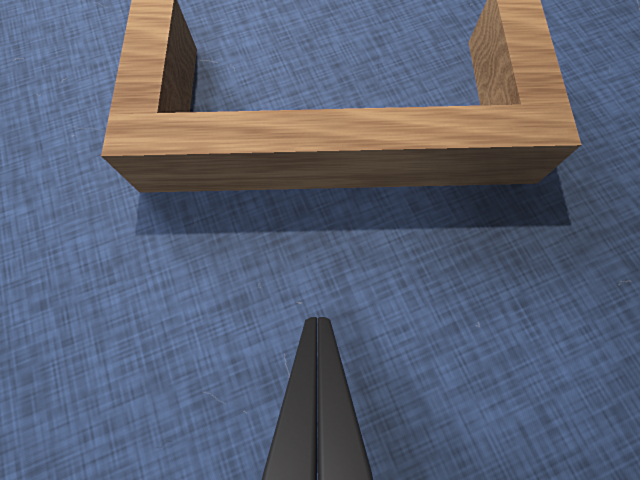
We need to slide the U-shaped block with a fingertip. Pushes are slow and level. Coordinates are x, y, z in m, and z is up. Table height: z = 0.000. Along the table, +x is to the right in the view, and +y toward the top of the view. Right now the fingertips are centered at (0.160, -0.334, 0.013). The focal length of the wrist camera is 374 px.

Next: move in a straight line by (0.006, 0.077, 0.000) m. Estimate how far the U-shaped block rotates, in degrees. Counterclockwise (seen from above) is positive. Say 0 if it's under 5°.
0

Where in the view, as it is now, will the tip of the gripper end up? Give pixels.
(334, 118)

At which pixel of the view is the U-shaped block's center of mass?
(336, 117)

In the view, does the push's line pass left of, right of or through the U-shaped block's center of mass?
Through it

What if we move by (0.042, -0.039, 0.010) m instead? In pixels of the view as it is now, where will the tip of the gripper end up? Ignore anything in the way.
(481, 471)

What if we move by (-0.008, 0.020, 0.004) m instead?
(294, 256)

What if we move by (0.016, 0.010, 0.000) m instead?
(366, 291)
